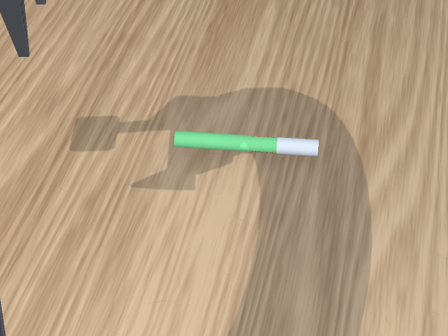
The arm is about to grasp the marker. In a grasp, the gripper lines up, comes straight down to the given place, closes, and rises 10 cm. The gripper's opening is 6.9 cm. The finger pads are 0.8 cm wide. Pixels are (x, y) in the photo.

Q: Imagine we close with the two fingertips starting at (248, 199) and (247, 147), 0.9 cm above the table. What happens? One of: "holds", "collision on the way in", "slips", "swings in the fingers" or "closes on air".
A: collision on the way in
